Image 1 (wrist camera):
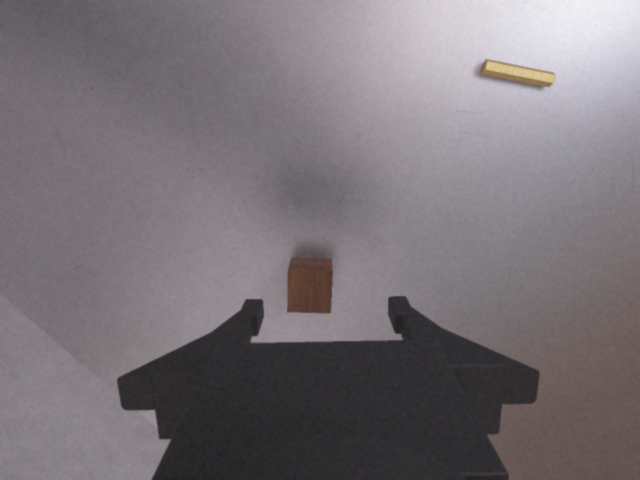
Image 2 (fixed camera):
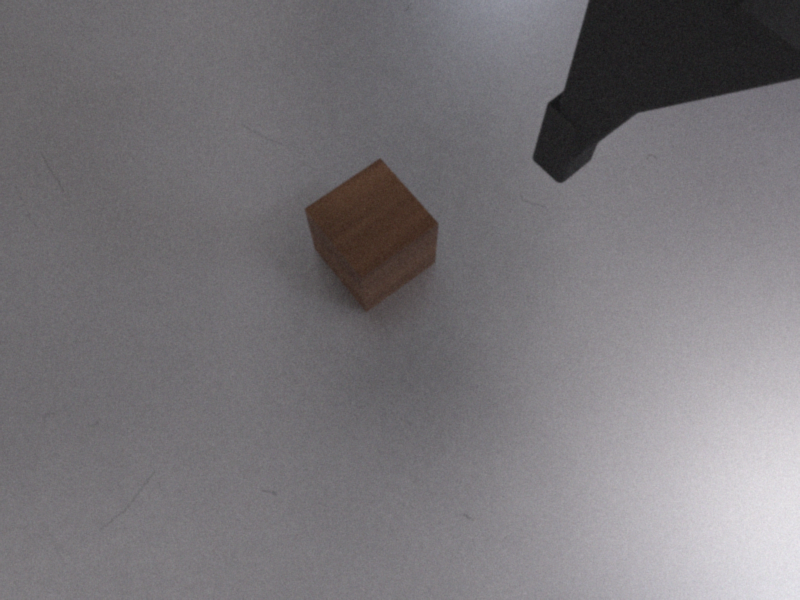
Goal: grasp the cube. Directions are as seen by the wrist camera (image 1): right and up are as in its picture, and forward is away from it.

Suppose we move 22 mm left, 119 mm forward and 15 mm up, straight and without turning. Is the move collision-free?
No.

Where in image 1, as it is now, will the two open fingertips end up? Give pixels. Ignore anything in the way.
[256, 258] and [328, 256]

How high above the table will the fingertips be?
-38 mm

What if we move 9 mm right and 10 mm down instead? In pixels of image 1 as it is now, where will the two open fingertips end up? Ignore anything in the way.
[284, 332] and [408, 330]

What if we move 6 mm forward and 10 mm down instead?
[265, 329] and [385, 327]

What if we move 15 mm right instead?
[299, 308] and [423, 305]

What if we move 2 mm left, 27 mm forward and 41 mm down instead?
[266, 383] and [373, 381]
